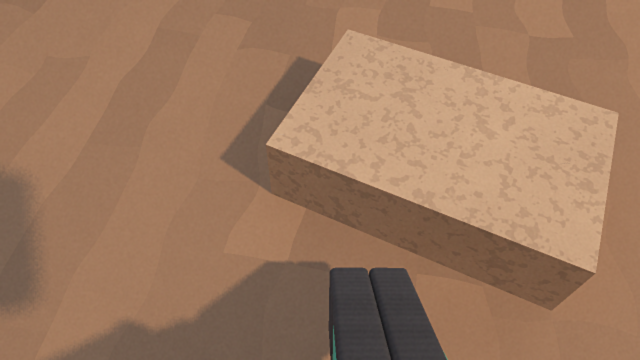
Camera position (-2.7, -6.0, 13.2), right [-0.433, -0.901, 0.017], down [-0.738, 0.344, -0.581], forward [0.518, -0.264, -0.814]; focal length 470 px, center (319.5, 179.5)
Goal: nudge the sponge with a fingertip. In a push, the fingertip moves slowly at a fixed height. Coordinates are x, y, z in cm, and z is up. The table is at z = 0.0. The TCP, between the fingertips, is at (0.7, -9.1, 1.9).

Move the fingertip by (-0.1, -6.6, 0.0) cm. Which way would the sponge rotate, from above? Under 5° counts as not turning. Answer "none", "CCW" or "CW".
CCW

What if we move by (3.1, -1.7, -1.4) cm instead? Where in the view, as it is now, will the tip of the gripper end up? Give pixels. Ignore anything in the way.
(362, 211)

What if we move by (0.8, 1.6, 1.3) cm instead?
(293, 276)

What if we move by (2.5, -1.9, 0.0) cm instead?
(383, 197)

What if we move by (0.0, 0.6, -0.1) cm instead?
(346, 310)

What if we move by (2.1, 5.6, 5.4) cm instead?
(2, 200)
